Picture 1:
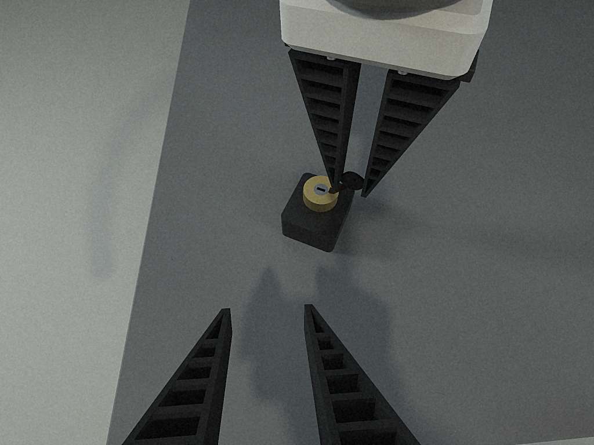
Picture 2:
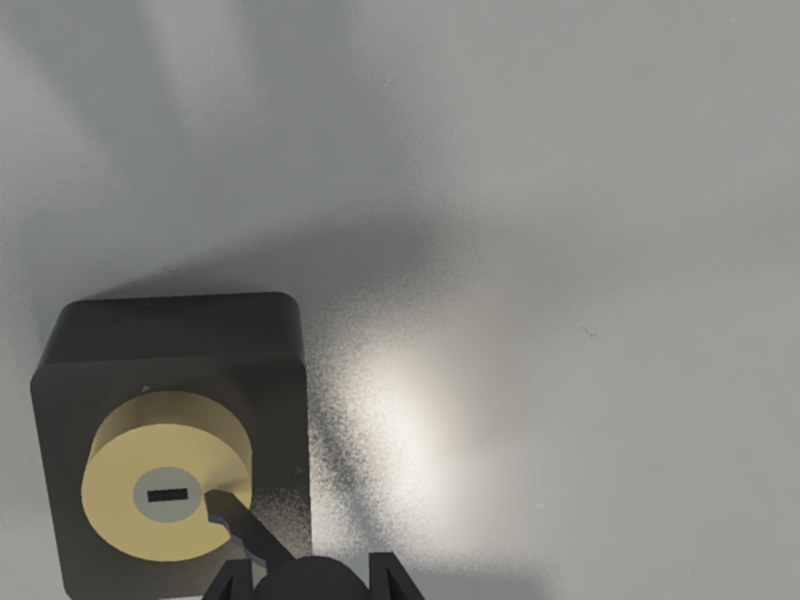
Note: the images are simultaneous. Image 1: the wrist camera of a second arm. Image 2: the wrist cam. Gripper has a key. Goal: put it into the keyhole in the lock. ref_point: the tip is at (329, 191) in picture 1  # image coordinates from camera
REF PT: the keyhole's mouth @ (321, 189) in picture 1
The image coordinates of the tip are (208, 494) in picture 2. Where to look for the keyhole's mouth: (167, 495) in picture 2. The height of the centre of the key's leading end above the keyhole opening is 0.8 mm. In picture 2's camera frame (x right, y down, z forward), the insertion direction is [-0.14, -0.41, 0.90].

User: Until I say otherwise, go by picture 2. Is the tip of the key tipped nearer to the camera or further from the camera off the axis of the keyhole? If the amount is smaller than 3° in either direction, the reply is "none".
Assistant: none
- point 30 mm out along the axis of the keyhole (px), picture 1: (323, 166)
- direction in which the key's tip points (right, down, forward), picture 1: [-0.45, 0.16, 0.88]
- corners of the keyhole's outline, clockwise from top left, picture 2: (146, 490), (187, 487), (188, 499), (148, 502)
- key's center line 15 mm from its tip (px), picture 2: (252, 541)
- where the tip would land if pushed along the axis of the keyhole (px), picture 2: (208, 492)
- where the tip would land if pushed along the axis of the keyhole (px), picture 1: (329, 192)
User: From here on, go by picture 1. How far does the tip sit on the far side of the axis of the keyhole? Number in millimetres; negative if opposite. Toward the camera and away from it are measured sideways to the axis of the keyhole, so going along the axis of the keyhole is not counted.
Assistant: -2.0
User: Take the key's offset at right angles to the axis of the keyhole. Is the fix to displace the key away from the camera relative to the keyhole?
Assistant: Yes
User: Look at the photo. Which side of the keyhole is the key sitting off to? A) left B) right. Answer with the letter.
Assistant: B
